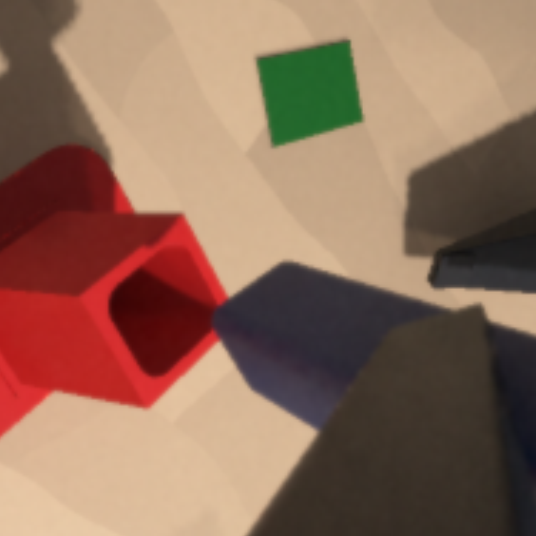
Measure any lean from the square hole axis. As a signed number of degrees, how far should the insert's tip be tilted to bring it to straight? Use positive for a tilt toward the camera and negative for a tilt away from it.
+19°

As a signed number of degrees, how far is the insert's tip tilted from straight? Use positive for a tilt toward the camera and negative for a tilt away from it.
-19°

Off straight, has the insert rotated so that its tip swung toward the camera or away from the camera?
Away from the camera

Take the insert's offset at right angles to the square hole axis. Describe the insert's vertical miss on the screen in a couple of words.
Too far down

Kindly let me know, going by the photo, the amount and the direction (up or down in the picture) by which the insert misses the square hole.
Down, 1.0 mm

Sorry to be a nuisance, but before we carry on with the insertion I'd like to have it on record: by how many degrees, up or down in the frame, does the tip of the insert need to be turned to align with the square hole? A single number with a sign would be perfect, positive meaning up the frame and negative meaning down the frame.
-7°

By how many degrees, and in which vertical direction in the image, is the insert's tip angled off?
7° up

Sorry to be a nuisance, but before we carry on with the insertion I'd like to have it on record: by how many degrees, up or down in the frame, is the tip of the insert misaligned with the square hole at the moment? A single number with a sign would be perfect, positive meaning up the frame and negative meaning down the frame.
+7°
